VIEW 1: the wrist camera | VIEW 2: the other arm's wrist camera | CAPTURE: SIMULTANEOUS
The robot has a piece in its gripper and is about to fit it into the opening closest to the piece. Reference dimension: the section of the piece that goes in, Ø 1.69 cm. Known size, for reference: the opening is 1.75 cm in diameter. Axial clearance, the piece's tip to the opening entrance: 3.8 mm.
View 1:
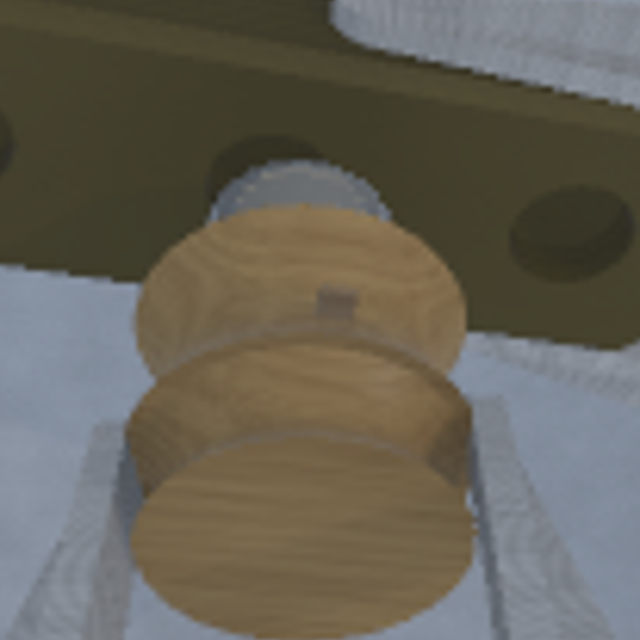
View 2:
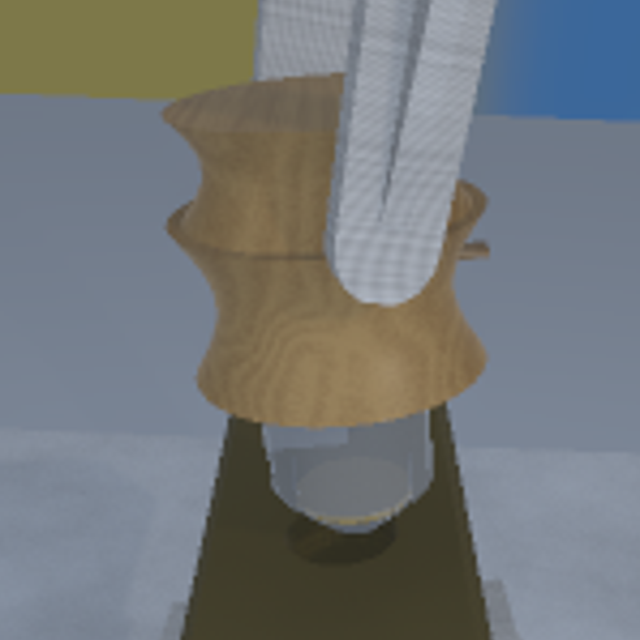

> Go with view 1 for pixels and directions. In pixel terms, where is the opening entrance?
(272, 189)
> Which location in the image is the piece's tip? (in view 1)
(298, 195)
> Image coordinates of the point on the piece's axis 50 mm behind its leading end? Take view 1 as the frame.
(304, 495)
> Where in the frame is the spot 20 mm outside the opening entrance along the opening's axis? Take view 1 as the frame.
(272, 291)
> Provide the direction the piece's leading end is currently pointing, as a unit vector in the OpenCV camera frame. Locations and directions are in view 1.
[-0.03, -0.76, 0.65]
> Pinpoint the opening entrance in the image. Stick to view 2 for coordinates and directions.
(341, 532)
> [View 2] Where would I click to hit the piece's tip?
(356, 521)
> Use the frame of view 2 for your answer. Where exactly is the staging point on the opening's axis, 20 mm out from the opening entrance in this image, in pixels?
(329, 416)
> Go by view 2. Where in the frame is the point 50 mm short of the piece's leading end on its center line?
(322, 166)
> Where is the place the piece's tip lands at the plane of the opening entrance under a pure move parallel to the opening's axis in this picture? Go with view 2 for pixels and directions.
(358, 542)
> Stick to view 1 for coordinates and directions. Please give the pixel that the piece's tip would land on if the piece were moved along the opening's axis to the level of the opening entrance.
(298, 177)
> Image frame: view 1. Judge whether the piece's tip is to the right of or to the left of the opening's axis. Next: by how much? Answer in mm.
right, 3.5 mm
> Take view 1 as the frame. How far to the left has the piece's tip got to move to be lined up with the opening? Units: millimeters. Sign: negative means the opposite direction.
3.5
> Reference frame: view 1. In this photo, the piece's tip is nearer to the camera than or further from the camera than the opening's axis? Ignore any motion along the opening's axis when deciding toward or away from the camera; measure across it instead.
nearer
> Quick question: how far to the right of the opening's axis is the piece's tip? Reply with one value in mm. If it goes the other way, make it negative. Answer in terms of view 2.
2.5
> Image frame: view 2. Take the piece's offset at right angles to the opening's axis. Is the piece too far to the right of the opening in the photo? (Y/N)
Y
